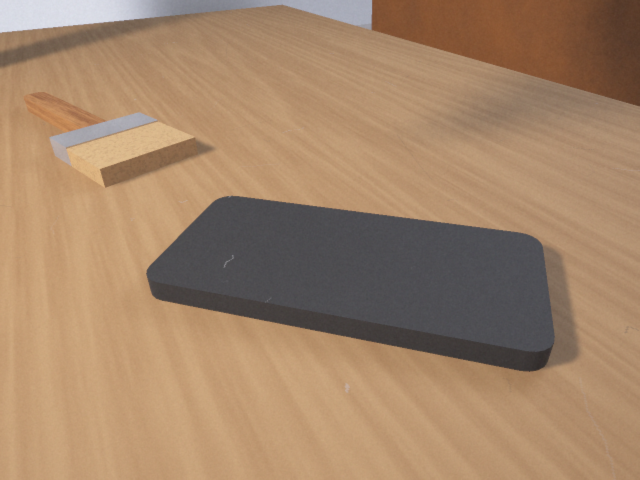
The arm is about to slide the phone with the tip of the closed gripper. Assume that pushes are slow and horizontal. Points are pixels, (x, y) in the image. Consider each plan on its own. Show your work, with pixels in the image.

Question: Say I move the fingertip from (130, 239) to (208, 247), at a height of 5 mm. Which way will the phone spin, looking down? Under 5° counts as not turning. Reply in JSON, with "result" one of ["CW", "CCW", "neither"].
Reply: Center of mass: (348, 264)
Looking along the push, its line passes 2 mm left of the center of mass.
That leaves almost no lever to turn it.
Answer: {"result": "neither"}

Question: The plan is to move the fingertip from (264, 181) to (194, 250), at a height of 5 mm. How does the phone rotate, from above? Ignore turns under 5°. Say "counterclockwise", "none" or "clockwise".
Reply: Center of mass: (348, 264)
Looking along the push, its line passes 69 mm right of the center of mass.
Pushing on the right turns it counterclockwise.
Answer: counterclockwise

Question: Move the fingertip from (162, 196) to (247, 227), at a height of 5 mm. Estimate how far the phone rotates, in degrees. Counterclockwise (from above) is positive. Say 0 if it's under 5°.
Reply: Center of mass: (348, 264)
The line of the push goes through the center of mass.
That leaves almost no lever to turn it.
Answer: 0

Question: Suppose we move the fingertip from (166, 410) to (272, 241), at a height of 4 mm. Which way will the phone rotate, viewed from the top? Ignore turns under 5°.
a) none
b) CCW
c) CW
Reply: Center of mass: (348, 264)
Looking along the push, its line passes 38 mm left of the center of mass.
Pushing on the left turns it clockwise.
Answer: c

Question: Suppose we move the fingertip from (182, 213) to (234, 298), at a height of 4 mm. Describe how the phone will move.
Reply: Center of mass: (348, 264)
Looking along the push, its line passes 50 mm right of the center of mass.
Pushing on the right turns it counterclockwise.
Answer: It slides, and turns counterclockwise by about 25° (seen from above).
